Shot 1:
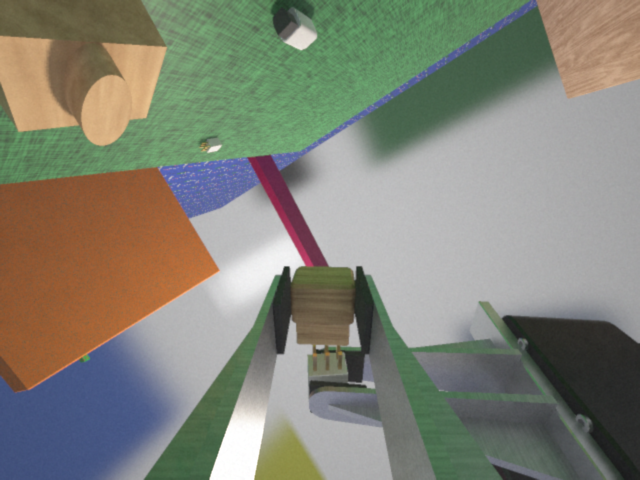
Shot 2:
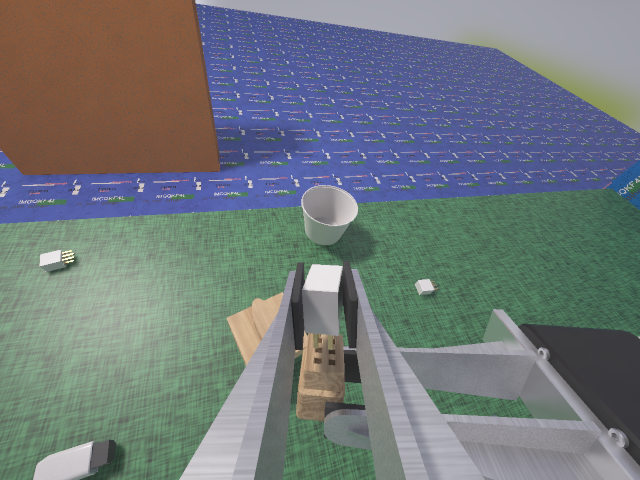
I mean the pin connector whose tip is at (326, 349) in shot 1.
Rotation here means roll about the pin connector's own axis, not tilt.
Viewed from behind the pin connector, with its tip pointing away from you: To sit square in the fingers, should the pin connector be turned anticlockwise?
Yes

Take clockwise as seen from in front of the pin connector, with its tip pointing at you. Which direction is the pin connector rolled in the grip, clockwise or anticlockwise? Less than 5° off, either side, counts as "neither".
Anticlockwise

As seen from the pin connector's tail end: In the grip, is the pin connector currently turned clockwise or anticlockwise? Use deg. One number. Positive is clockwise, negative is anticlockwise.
10
